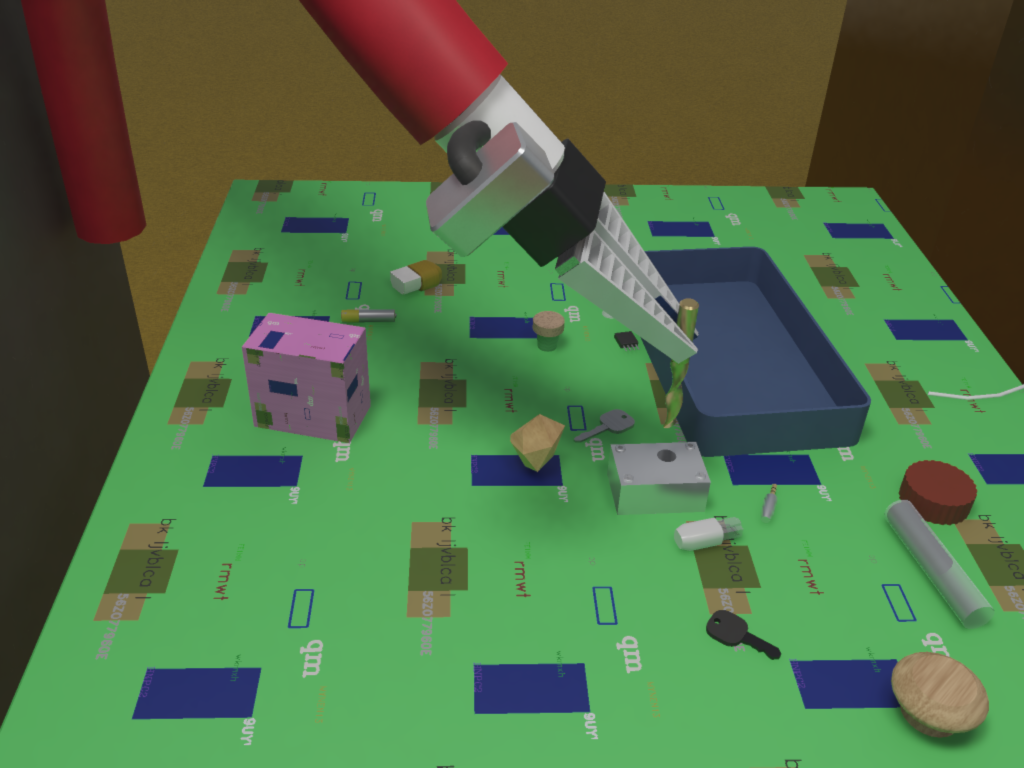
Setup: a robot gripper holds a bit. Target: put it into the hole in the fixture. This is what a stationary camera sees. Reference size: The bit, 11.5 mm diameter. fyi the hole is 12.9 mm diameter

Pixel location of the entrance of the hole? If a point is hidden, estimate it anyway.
[666, 455]

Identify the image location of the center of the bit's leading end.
[669, 423]

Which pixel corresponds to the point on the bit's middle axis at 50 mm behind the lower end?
[679, 363]

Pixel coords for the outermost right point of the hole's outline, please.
[676, 457]

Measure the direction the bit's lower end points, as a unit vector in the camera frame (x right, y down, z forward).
[-0.02, 0.78, 0.63]

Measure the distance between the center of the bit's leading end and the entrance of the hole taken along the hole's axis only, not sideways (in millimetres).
27.4 mm

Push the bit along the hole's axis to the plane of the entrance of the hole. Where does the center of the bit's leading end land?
[664, 455]

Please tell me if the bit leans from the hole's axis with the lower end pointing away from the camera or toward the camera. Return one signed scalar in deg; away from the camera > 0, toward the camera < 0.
+2

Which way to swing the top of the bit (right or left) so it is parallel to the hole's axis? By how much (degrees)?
0 deg
